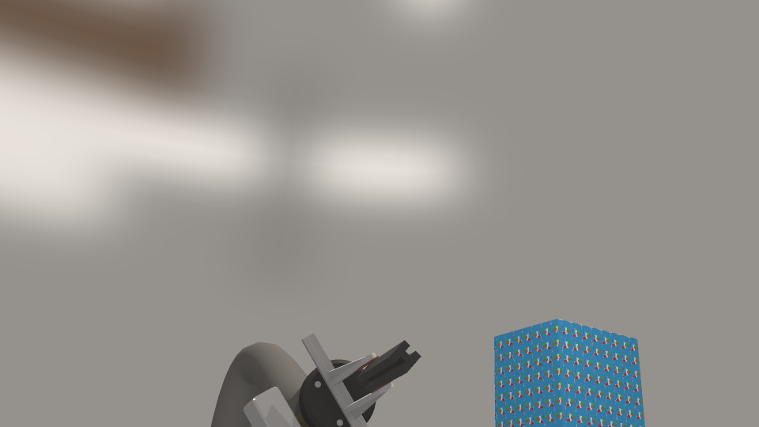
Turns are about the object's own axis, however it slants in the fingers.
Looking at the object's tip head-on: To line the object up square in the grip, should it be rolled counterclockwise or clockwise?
clockwise
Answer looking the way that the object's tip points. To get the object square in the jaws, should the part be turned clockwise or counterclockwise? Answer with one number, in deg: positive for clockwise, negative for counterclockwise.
-16
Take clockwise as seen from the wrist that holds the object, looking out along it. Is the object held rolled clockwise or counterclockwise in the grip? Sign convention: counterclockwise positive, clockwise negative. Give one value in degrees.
-16
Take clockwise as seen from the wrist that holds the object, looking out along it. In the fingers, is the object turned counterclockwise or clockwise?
clockwise
